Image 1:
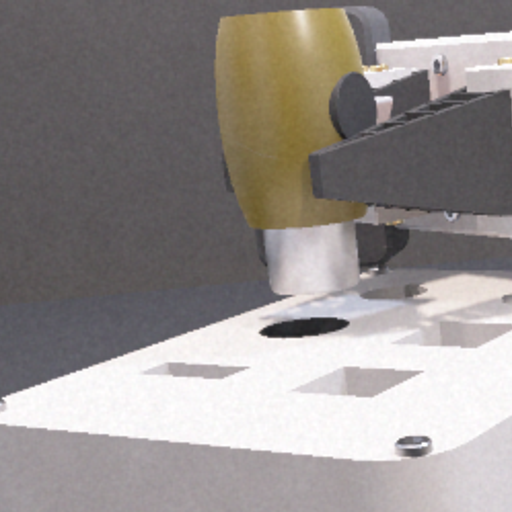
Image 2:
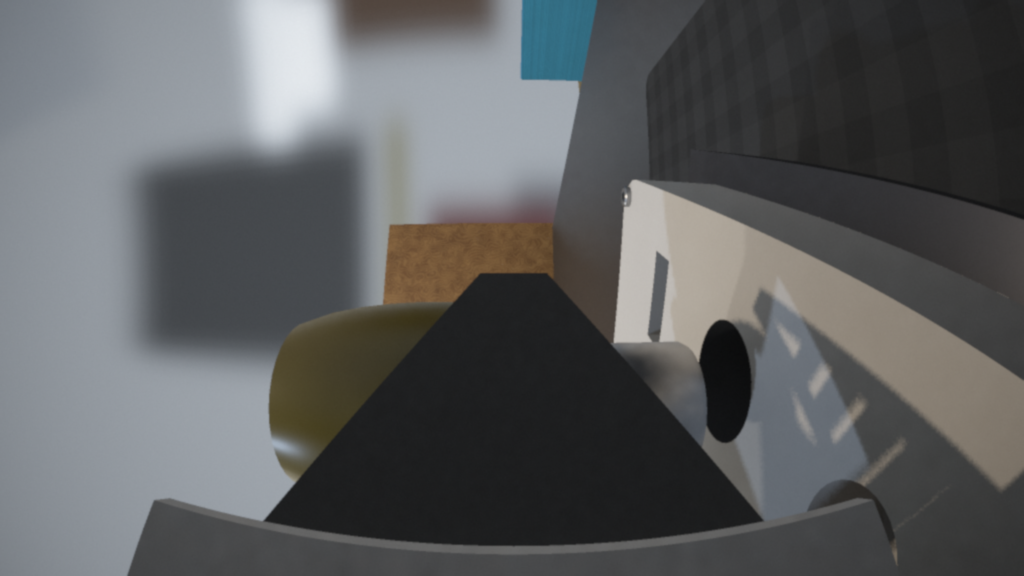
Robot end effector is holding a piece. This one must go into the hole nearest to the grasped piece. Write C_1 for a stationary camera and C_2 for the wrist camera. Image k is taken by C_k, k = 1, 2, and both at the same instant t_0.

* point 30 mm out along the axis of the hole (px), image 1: (285, 184)
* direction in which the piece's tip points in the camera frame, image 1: [0.08, 0.94, 0.34]
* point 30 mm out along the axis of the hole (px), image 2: (530, 388)
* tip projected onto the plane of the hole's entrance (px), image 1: (320, 323)
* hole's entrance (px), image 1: (304, 327)

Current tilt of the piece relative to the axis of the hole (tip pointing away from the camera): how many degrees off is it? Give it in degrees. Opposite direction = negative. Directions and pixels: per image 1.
0
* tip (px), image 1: (316, 286)
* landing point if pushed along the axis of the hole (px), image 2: (729, 402)
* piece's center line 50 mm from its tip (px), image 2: (338, 406)
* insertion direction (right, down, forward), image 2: [1.00, 0.00, 0.00]
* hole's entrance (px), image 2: (721, 381)
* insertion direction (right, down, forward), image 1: [0.08, 0.94, 0.34]
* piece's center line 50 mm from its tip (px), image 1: (285, 39)

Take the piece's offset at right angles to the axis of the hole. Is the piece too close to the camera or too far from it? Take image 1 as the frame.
Too far
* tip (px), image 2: (681, 406)
